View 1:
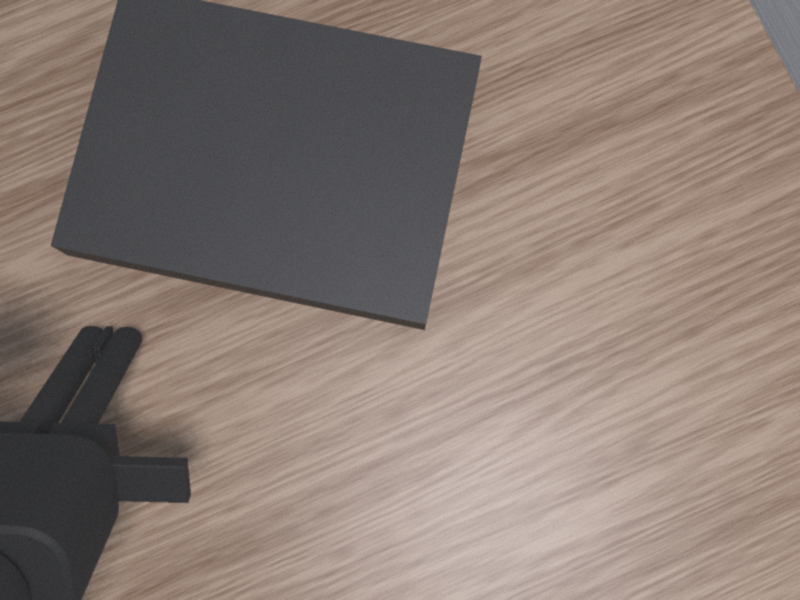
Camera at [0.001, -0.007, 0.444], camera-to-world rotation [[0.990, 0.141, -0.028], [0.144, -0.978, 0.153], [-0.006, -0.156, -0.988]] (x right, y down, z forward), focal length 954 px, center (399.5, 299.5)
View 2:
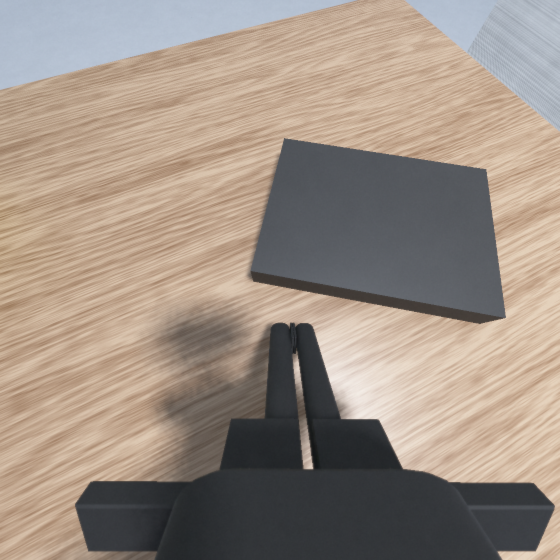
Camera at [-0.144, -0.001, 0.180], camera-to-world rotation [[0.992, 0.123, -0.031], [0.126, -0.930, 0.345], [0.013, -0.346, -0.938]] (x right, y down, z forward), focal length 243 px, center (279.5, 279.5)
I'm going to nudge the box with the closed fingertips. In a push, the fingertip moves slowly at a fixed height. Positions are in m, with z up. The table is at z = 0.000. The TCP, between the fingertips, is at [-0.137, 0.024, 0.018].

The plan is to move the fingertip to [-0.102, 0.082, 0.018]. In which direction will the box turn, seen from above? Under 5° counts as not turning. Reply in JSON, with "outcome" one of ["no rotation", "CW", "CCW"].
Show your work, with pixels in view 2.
The push goes from [292, 330] to [347, 257].
In view 2, it goes mostly up.
The center of mass is at [373, 223]. Projected to the push's height, it's at [377, 218].
The push's line passes through the center of mass.
Pushing up, through the center of mass, slides it with almost no turn.
Answer: {"outcome": "no rotation"}

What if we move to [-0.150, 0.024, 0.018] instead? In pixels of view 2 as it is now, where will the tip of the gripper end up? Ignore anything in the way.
[272, 327]

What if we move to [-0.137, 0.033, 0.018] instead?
[293, 317]

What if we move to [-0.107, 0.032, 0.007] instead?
[334, 327]

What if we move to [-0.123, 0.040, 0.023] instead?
[316, 308]

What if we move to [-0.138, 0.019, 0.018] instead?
[290, 337]
